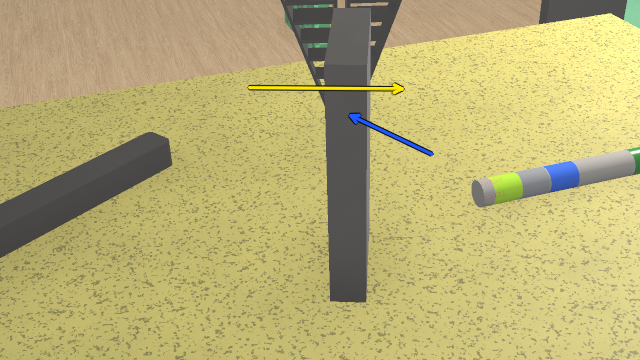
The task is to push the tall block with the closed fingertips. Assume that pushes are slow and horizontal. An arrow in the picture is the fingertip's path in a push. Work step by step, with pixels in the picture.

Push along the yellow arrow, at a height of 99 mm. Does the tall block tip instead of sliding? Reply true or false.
Center of mass: (350, 156)
Path: (249, 87) to (402, 88)
The push is 99 mm up, and the edge of the base is 9 mm past the center of mass.
Tipping takes table friction over about 0.1, and most tables have more.
Answer: true
